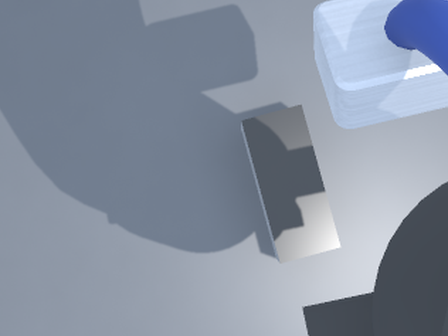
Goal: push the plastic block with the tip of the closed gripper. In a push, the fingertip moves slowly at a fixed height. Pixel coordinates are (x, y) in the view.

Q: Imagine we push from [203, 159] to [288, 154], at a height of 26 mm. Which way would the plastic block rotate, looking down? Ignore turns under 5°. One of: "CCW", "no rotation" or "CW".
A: CW
